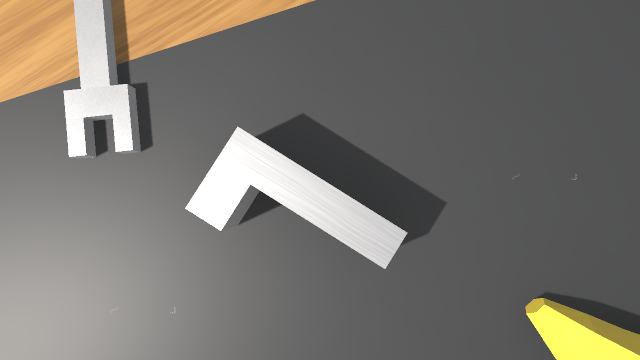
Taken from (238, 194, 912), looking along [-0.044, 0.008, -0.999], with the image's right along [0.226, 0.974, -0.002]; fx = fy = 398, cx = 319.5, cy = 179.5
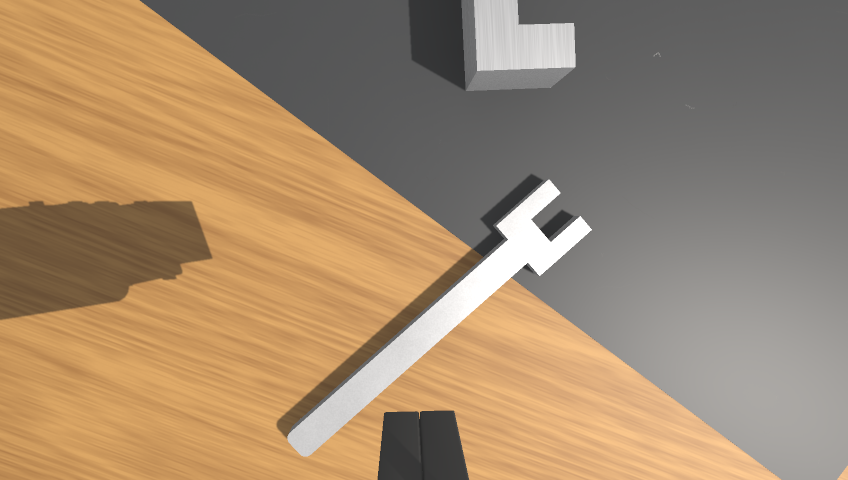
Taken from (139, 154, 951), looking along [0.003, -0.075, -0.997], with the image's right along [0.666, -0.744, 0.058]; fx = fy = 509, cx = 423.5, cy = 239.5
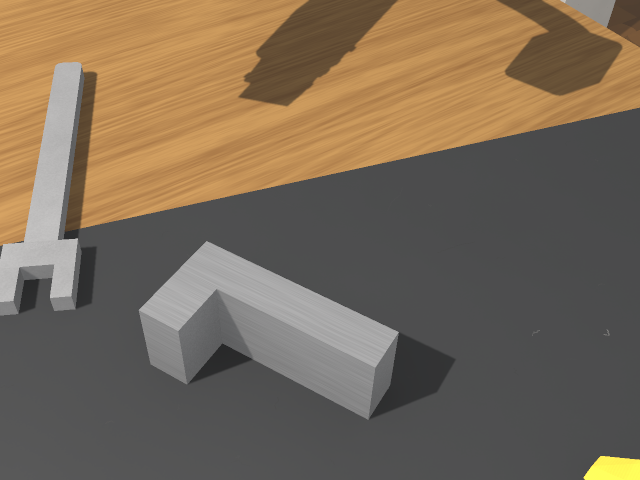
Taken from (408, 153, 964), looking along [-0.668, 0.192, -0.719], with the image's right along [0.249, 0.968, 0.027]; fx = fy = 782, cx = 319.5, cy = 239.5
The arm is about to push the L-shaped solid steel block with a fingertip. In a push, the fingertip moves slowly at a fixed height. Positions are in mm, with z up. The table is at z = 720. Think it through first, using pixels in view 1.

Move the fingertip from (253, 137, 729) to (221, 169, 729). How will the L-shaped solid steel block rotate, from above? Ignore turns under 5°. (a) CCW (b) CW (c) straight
Center of mass: (293, 197)
Path: (205, 258) to (259, 173)
Looking along the push, its line passes 19 mm left of the center of mass.
Pushing on the left turns it clockwise.
Answer: b
